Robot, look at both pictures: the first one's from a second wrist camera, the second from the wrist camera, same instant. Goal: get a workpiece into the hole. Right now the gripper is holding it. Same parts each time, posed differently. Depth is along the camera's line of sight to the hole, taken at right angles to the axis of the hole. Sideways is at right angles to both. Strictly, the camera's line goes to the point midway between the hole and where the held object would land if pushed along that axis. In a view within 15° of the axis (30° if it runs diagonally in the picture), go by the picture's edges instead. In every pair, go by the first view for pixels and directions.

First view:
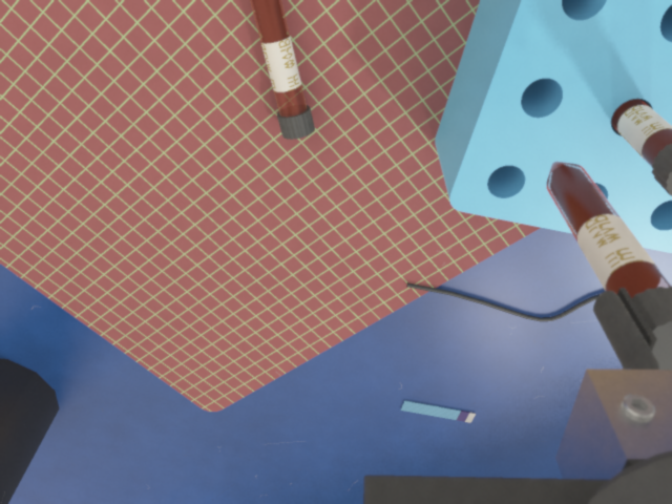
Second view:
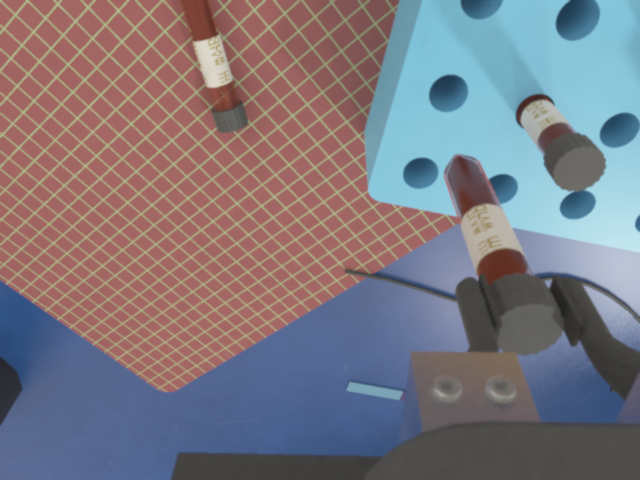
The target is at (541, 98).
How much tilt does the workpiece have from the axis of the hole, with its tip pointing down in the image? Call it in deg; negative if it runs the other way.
0

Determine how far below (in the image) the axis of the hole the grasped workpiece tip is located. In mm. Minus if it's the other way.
12.4

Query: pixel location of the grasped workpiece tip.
(556, 165)

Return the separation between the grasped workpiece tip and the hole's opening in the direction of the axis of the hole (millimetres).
25.9 mm

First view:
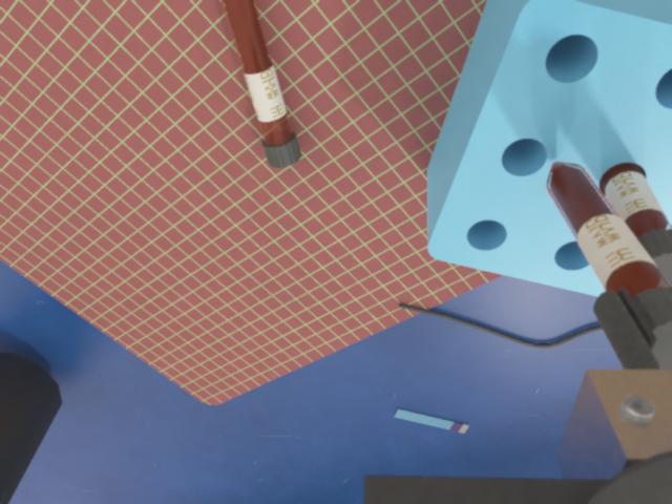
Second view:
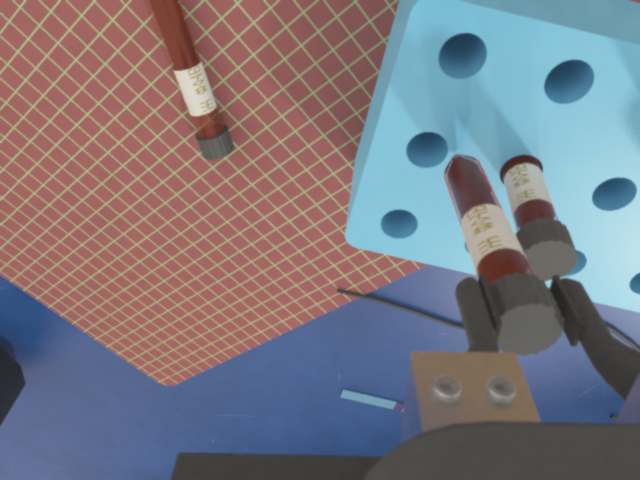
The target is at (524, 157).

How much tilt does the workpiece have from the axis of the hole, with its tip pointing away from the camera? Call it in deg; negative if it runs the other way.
2

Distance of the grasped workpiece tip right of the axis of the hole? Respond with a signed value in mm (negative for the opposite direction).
8.4

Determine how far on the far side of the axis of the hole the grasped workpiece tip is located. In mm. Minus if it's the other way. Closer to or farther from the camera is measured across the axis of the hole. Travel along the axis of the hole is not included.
5.0

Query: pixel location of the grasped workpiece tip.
(556, 165)

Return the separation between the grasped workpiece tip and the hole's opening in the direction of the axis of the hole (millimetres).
2.3 mm

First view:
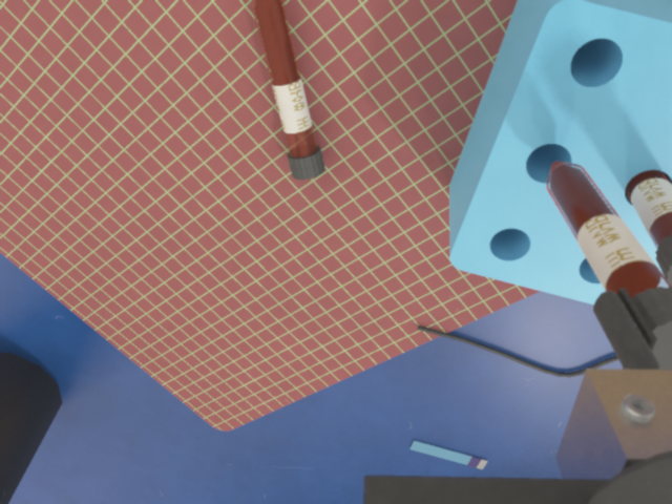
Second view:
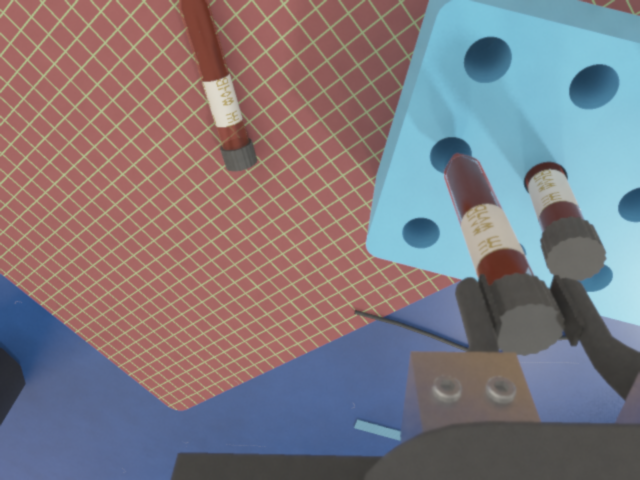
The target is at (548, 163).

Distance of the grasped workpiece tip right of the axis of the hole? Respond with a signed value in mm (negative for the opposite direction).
2.0

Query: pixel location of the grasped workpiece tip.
(556, 165)

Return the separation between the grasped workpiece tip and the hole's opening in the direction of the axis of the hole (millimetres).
2.7 mm

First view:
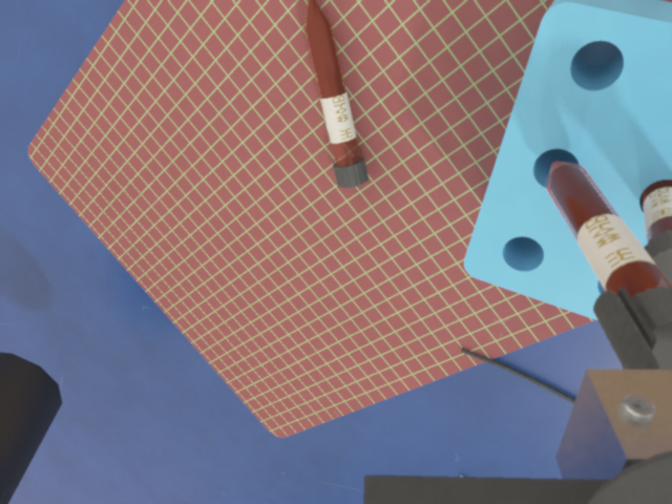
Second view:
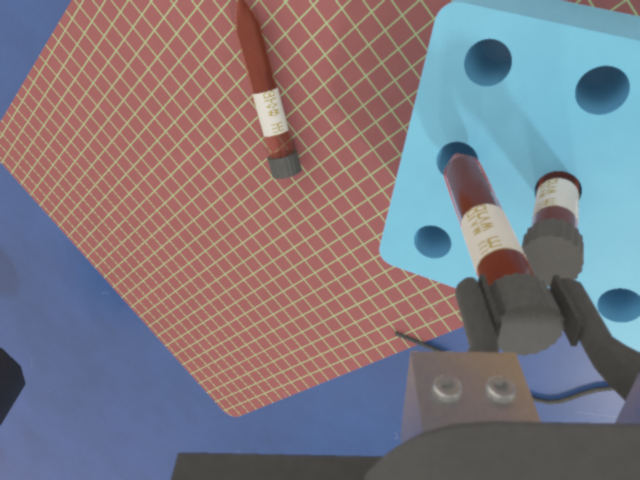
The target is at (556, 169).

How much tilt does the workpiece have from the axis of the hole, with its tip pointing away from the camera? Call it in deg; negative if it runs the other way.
-4

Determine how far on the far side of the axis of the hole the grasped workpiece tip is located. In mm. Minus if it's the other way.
-1.7

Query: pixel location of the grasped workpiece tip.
(556, 165)

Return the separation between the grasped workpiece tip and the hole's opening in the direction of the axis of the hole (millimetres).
0.7 mm

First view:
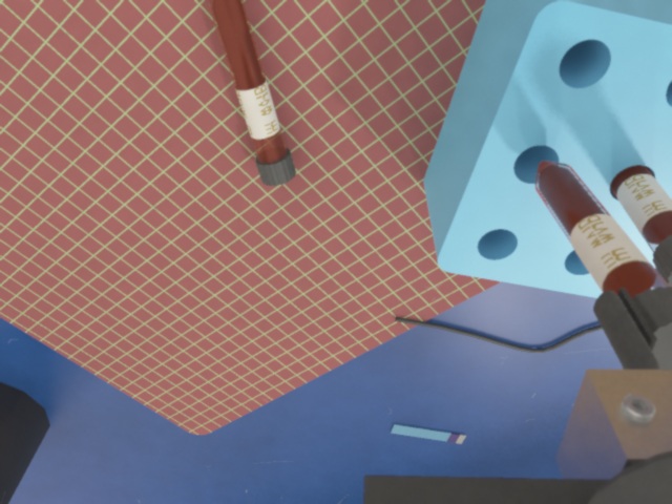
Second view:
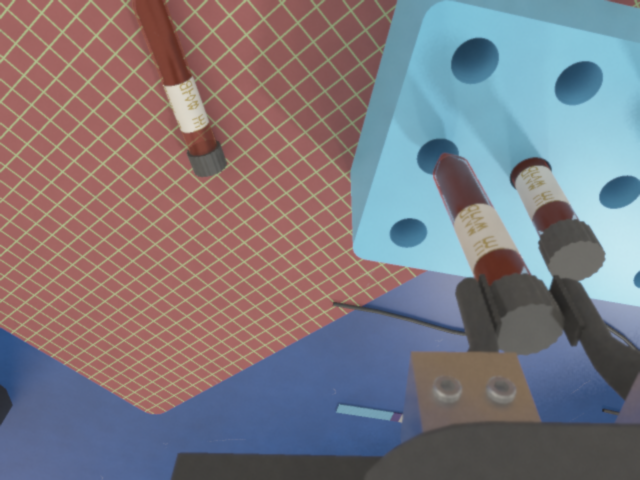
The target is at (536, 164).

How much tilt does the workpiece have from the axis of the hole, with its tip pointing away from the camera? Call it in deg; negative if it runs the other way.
1

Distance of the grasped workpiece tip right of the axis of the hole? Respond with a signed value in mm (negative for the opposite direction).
1.8

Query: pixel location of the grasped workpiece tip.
(543, 165)

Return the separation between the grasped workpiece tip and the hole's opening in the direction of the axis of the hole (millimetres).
0.3 mm

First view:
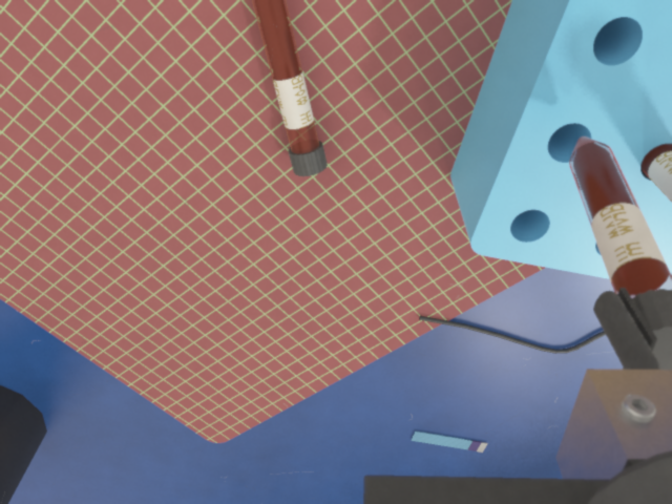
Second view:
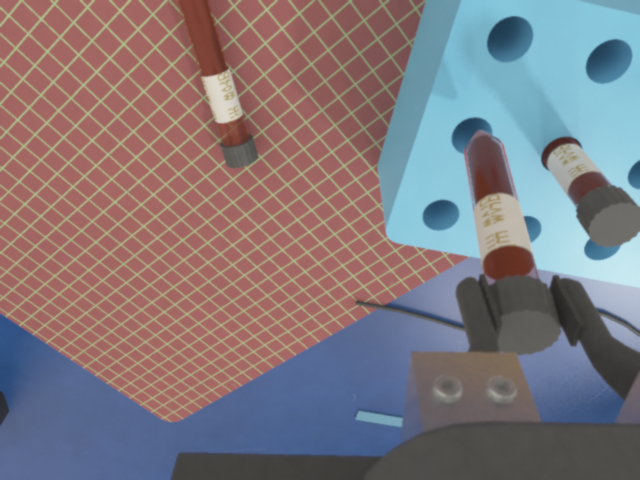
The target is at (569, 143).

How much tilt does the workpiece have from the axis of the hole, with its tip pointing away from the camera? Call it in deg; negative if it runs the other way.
-2

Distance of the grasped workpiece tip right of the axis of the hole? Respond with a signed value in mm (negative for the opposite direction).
3.5

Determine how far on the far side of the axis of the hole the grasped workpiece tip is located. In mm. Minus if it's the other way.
-4.2

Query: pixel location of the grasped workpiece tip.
(583, 140)

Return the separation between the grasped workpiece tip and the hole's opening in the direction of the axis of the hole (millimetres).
10.5 mm
